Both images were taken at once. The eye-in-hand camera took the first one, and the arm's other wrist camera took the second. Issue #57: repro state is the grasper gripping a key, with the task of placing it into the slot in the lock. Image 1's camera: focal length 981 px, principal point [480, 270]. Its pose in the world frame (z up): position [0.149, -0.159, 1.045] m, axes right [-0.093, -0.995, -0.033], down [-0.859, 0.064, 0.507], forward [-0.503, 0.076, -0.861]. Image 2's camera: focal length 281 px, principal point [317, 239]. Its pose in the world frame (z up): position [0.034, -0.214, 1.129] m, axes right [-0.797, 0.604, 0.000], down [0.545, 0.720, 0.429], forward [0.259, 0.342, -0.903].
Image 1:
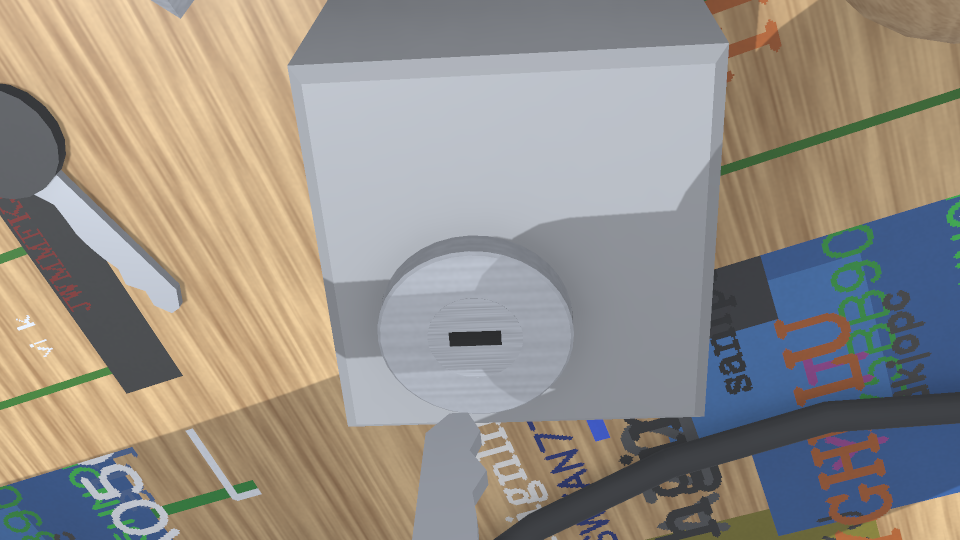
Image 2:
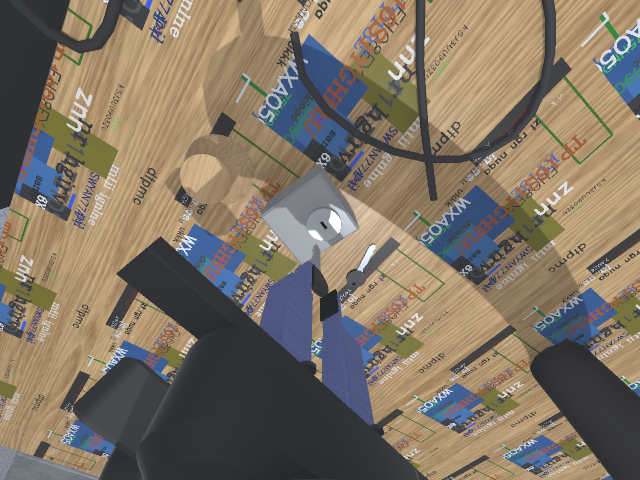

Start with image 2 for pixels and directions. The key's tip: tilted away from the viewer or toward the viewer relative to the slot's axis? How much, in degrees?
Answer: 0 deg
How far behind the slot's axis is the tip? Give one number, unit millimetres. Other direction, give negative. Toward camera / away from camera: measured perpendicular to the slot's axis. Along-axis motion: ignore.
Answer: 4
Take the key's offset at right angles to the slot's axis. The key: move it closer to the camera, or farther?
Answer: Closer
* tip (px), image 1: [459, 420]
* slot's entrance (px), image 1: [475, 338]
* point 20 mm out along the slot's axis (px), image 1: [468, 439]
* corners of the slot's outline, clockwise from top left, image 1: [448, 332], [501, 330], [501, 344], [449, 346]
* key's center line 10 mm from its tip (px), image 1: [454, 486]
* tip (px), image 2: [316, 245]
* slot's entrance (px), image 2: [323, 225]
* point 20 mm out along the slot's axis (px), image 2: [324, 236]
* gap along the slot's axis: 25 mm
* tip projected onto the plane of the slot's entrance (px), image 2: [316, 230]
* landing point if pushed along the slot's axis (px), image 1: [469, 293]
